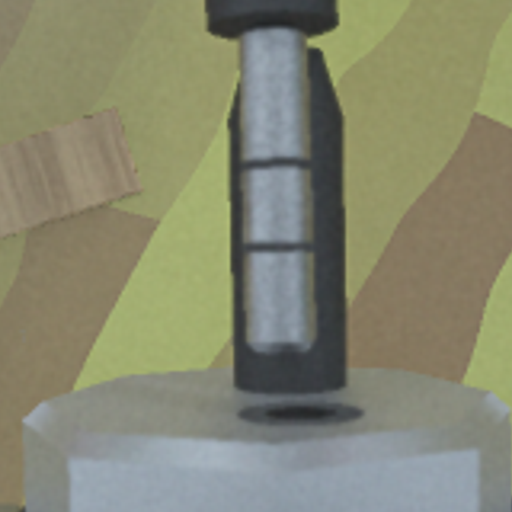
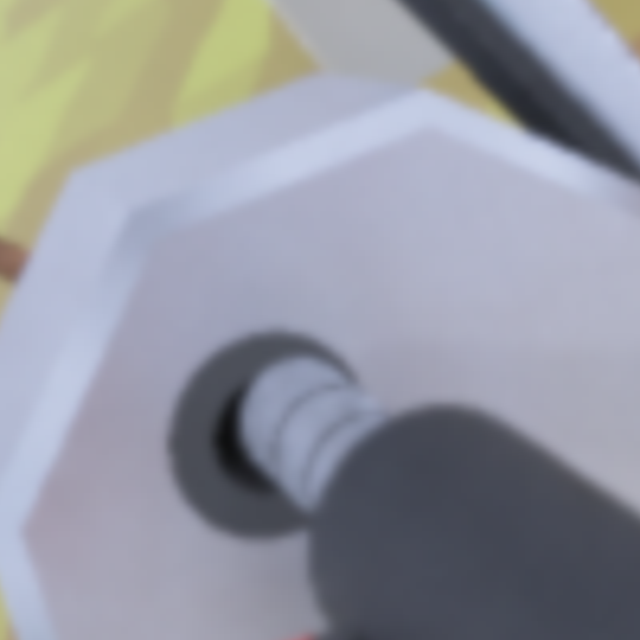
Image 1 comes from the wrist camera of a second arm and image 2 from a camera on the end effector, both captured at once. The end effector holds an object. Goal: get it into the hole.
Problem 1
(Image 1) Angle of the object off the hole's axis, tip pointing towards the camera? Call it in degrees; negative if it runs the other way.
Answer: 4
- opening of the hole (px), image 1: [300, 413]
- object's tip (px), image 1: [281, 351]
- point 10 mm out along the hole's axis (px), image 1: [298, 306]
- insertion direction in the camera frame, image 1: [0.02, 1.00, 0.05]
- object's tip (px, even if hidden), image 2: [294, 413]
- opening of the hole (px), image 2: [269, 435]
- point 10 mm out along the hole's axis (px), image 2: [297, 462]
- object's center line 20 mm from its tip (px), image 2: [381, 490]
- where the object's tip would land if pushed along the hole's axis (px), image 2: [277, 398]
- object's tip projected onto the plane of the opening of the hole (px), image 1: [282, 416]
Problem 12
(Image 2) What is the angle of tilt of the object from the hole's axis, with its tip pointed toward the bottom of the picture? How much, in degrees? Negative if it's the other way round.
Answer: -3
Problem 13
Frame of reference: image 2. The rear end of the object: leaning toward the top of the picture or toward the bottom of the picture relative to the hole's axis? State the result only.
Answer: down
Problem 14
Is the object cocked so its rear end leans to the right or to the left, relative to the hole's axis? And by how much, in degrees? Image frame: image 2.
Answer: 3 degrees right
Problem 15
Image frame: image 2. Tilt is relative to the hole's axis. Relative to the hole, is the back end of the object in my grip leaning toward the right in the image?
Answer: Yes
